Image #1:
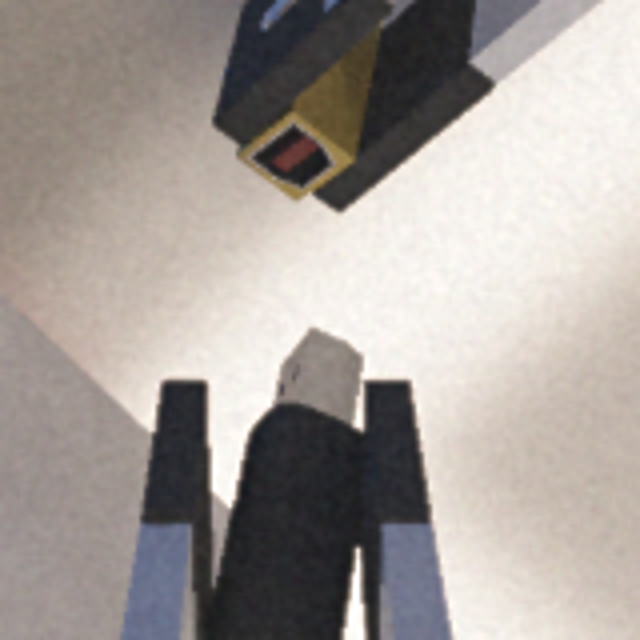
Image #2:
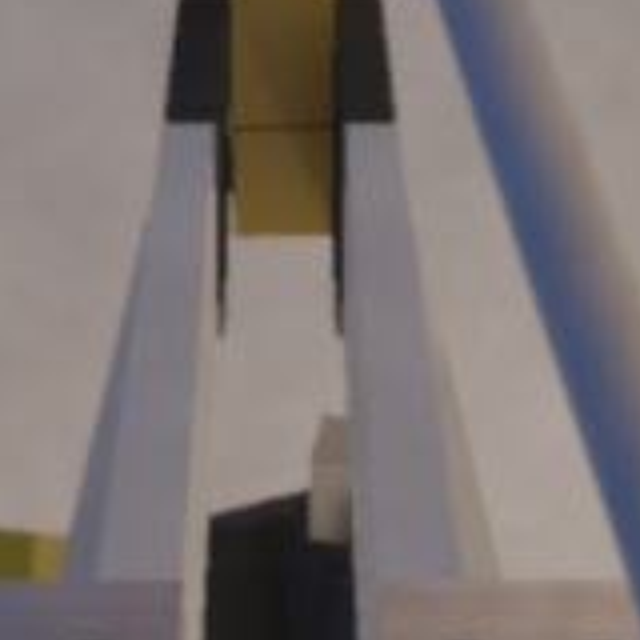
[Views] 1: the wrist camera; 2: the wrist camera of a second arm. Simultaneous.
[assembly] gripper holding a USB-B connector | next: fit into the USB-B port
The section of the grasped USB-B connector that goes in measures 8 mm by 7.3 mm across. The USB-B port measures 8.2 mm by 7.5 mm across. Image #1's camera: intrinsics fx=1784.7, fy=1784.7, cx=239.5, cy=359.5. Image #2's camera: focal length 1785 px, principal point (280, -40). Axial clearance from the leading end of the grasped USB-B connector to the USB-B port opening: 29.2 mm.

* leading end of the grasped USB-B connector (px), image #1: (325, 356)
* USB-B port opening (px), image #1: (294, 158)
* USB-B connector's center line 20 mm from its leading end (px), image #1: (299, 499)
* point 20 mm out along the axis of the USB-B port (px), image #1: (267, 275)
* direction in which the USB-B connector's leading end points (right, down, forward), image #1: [0.16, -0.75, 0.64]
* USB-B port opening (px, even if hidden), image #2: (279, 207)
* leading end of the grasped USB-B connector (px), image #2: (347, 439)
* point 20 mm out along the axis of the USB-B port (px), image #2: (279, 356)
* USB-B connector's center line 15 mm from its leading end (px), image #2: (347, 540)
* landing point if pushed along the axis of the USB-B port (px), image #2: (352, 224)
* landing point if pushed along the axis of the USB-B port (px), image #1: (359, 179)
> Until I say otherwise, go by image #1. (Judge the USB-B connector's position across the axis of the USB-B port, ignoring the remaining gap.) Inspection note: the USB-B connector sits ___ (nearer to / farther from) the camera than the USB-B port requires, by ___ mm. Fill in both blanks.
Farther from, 1.1 mm
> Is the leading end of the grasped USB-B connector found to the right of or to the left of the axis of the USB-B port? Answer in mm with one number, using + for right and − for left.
8.3
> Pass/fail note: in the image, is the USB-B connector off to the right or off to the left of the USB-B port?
Off to the right
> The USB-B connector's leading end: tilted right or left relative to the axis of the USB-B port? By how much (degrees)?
1° left
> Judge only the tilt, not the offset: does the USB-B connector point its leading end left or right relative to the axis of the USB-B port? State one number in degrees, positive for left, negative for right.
1
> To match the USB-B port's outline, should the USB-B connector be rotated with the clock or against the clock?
with
